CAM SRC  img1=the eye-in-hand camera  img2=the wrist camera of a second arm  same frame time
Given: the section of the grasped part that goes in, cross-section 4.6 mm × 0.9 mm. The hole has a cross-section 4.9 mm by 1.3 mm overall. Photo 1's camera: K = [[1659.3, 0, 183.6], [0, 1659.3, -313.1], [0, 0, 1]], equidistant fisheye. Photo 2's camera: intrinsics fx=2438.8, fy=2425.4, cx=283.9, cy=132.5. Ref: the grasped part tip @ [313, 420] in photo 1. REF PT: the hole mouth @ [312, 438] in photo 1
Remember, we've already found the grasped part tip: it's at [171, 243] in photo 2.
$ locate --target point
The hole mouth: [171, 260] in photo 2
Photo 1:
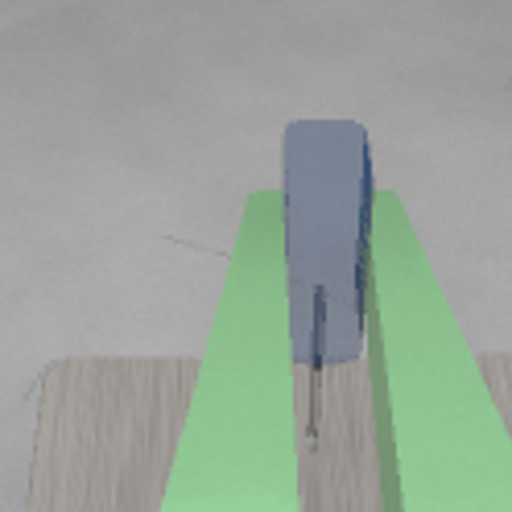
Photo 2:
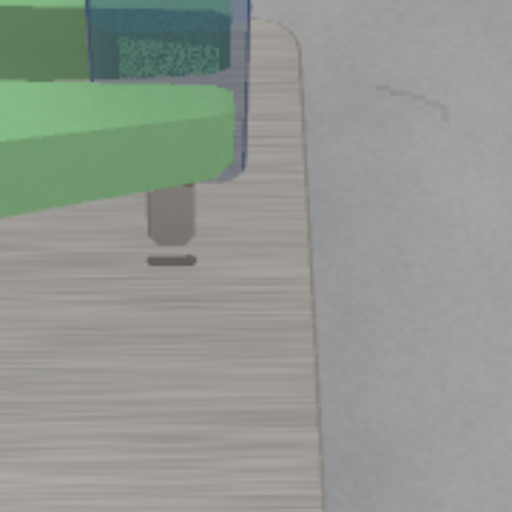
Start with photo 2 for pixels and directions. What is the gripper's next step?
It's lined up and straight, so guide it straight in.
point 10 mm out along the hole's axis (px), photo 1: [315, 376]
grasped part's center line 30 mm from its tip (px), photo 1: [325, 215]
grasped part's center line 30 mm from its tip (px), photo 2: [168, 47]
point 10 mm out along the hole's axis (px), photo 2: [171, 201]
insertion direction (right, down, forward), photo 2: [-0.03, 0.60, 0.80]
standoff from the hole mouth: 0.0031 m
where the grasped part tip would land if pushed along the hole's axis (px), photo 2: [171, 260]
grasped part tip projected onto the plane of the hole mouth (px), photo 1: [312, 438]
